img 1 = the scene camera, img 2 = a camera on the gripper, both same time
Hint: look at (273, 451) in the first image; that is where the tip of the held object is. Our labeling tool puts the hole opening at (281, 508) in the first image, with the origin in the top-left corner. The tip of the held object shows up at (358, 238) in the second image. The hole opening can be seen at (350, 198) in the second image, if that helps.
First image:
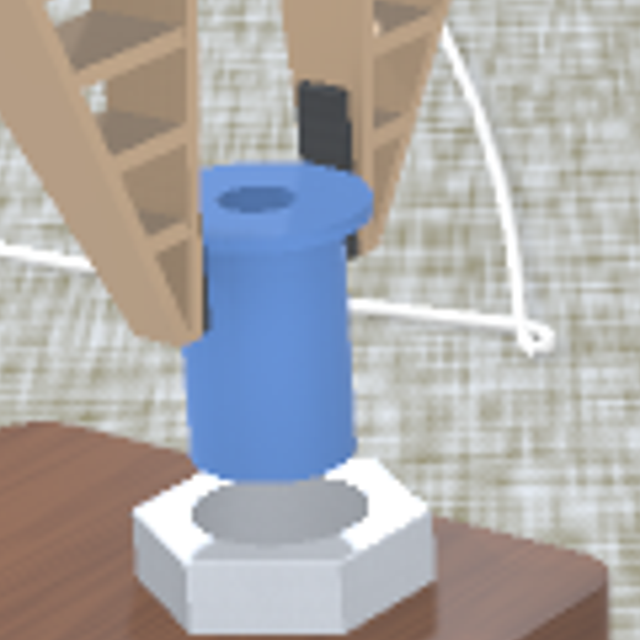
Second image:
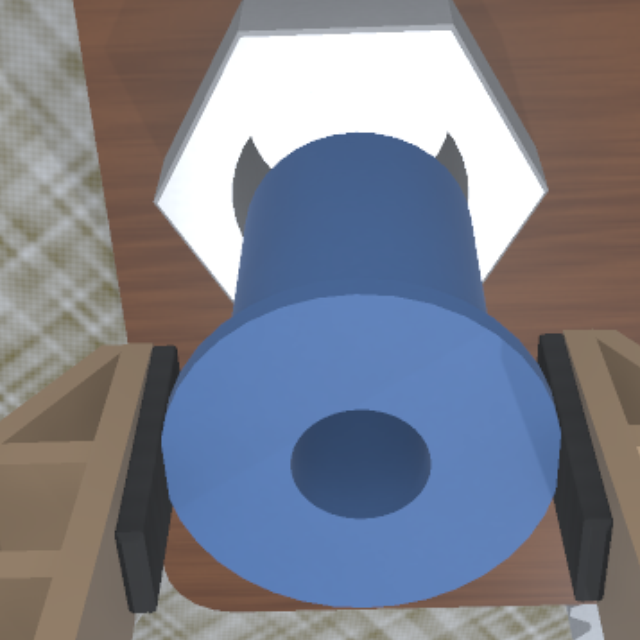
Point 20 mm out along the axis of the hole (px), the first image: (269, 358)
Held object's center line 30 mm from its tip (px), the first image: (258, 220)
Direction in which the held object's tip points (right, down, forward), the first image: [0.03, 0.87, 0.49]
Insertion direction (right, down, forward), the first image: [0.03, 0.87, 0.49]
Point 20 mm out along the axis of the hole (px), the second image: (352, 309)
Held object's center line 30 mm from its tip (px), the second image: (360, 442)
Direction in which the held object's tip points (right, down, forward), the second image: [0.01, -0.60, 0.80]
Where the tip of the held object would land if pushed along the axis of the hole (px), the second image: (357, 197)
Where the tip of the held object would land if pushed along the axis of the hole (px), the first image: (277, 510)
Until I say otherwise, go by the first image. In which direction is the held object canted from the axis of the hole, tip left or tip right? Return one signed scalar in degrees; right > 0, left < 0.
0
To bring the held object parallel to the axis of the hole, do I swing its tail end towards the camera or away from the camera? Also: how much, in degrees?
0°
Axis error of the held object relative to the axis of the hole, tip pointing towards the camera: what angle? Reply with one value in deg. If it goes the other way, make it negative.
0
